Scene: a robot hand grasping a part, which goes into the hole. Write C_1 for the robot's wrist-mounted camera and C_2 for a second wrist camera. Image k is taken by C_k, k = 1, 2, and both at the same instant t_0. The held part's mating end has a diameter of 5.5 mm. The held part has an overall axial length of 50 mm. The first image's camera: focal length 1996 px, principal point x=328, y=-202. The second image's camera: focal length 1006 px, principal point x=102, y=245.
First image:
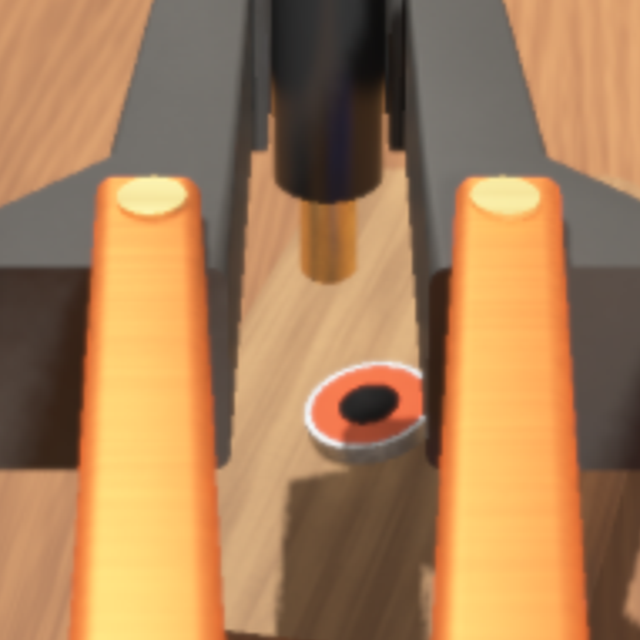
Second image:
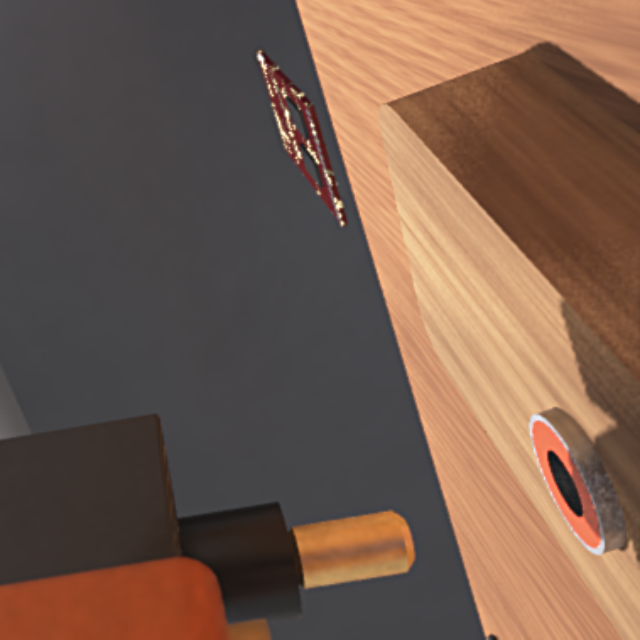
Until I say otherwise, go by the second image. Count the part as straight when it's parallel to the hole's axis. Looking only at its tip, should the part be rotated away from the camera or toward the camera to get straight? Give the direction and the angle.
Toward the camera, 5°

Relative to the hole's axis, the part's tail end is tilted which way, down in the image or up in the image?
Up

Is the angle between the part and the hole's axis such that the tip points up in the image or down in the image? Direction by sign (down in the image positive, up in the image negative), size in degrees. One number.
9

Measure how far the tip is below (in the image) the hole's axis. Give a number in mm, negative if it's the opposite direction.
0.3

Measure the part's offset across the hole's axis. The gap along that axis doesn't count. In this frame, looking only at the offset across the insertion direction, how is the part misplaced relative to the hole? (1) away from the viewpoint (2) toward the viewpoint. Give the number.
1

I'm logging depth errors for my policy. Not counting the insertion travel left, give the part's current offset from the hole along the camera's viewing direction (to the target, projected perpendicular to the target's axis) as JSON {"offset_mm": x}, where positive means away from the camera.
{"offset_mm": 2.1}
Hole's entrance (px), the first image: x=369, y=404
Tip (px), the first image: x=328, y=273
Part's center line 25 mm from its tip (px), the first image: x=328, y=40
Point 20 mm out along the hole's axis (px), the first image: x=332, y=232
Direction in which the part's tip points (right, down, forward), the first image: [0.00, 0.94, 0.35]
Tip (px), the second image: x=407, y=539
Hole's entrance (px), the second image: x=565, y=483
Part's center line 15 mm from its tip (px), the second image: x=245, y=566
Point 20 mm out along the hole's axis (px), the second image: x=350, y=555
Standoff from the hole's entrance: 14.5 mm
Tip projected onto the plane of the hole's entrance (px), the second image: x=561, y=488
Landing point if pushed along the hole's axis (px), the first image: x=354, y=395

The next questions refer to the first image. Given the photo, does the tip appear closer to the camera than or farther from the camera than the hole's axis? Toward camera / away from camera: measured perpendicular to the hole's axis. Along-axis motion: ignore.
Farther

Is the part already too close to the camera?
No
